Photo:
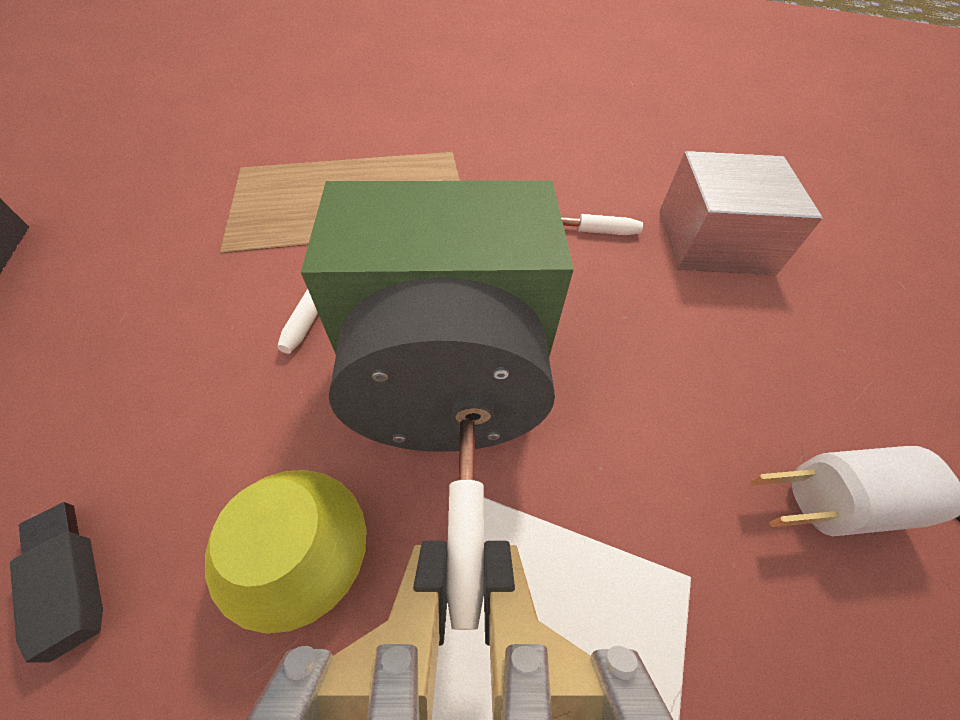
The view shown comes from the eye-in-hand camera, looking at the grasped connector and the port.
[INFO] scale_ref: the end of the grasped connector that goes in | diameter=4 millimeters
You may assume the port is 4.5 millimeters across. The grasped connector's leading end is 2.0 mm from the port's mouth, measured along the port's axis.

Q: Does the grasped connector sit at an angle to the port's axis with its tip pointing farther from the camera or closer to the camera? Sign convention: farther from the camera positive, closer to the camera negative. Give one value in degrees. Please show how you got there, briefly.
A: If it were straight, the grasped connector would be seen about 63° from end-on
It's seen about 63° from end-on
Its tail end leans 63 - 63 = 0°
Answer: 0
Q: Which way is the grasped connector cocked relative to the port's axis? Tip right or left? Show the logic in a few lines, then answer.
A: Tip at (467, 421)
30 mm back along its center line: (465, 535)
If it were straight, that would be at (470, 535)
The difference has a component of 4.6 px left
At about 4.25 px/mm, that's 4.6 / 4.25 = 1.1 mm
Its tail end leans asin(1.1 / 30) = 2° that way, so its tip points right
Answer: Right
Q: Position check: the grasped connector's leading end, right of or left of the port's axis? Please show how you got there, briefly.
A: Tip at (467, 421), port at (473, 416)
Gap along the axis ≈ 2.0 mm
Pushed straight in, it lands at (467, 414)
Its miss has a component of 5.9 px left
Scale that way ≈ 3.58 px/mm
Offset = 5.9 / 3.58 = 1.6 mm
Answer: Left
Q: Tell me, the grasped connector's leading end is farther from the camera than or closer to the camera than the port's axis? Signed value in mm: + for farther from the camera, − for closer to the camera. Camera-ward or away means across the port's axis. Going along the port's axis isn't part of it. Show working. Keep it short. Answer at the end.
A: Tip at (467, 421), port at (473, 416)
Gap along the axis ≈ 2.0 mm
Pushed straight in, it lands at (467, 414)
Its miss has a component of 2.5 px closer to the camera
Scale that way ≈ 1.67 px/mm
Offset = 2.5 / 1.67 = 1.5 mm
Answer: -1.5
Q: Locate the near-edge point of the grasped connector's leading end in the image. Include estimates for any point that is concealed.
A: (467, 418)
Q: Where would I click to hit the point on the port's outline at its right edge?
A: (481, 416)
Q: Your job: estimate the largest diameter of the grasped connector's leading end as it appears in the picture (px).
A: 10 px
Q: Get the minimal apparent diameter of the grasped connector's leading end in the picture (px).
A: 5 px
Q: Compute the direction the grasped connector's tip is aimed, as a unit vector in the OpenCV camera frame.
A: [0.00, -0.82, 0.57]
